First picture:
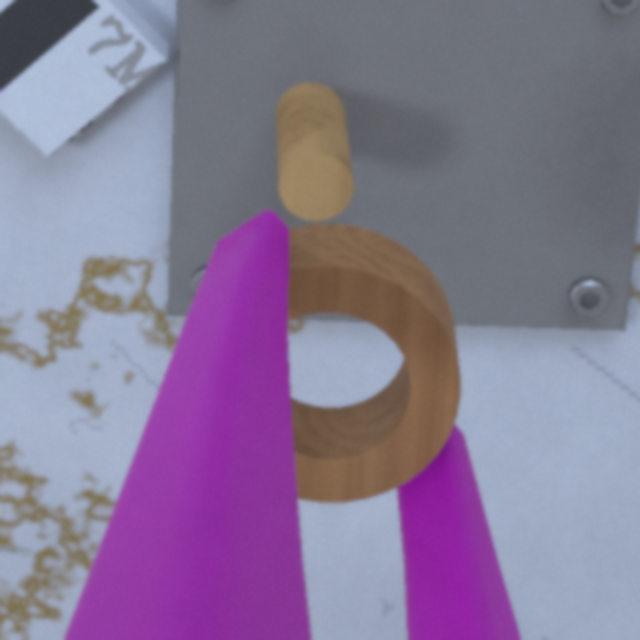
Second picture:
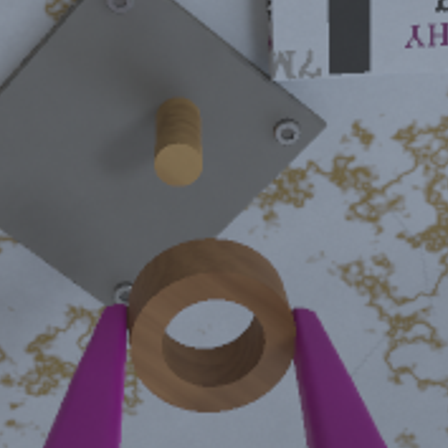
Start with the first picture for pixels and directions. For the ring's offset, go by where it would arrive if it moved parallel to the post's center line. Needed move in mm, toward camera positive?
-4.9 mm

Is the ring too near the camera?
Yes

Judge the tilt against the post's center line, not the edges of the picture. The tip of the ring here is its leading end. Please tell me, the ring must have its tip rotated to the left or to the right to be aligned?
To the left.

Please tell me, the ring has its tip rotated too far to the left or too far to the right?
Too far to the right.

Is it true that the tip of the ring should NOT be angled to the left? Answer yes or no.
no

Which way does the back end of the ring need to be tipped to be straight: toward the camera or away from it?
The back end needs to be tipped away from the camera.
